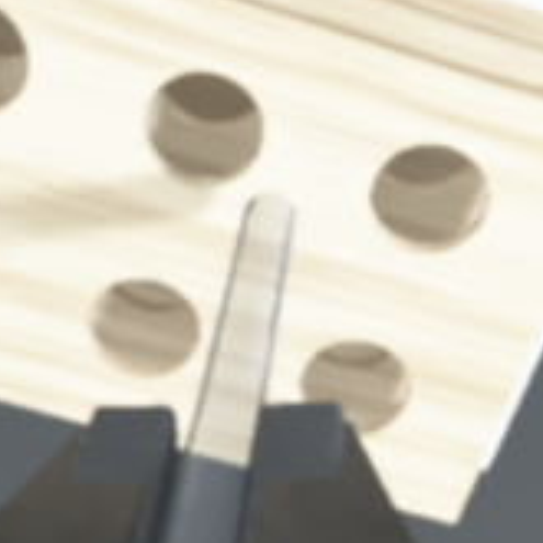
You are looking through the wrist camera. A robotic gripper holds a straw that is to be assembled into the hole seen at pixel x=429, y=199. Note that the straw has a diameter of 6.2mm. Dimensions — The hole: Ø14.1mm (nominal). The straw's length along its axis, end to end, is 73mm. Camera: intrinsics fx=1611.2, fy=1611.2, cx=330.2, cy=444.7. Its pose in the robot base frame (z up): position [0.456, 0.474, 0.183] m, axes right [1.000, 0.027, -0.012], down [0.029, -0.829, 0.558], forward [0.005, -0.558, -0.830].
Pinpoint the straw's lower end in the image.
(270,216)
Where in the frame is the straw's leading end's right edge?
(298,217)
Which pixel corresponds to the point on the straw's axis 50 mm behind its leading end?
(220,454)
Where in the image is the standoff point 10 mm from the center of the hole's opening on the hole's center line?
(432,238)
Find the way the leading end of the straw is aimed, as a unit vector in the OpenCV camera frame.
[0.05, -0.51, 0.86]
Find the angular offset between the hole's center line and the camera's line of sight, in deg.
25.4°
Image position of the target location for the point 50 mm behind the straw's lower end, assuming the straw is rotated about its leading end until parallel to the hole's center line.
(244,481)
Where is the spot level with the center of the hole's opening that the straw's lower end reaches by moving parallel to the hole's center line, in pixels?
(274,173)
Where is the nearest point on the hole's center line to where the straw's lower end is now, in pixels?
(433,244)
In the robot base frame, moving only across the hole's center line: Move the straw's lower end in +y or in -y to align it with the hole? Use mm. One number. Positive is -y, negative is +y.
2.7
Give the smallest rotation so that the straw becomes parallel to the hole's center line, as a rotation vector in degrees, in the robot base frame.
[3, 2, 0]
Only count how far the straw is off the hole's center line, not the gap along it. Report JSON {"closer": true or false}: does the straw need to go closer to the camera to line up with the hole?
{"closer": false}
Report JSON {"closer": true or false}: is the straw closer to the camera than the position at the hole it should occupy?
{"closer": true}
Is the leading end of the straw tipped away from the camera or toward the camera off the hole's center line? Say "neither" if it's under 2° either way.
away
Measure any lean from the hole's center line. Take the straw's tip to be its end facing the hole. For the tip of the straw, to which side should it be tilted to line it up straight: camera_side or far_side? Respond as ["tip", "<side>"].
["tip", "camera_side"]
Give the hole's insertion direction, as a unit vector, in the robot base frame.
[0.00, 0.00, -1.00]
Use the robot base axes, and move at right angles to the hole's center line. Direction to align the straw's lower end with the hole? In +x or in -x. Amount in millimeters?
+x, 17.9 mm
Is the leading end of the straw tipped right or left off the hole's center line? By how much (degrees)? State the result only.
right, 2.2°
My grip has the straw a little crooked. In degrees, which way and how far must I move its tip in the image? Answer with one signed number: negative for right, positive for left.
2.2°
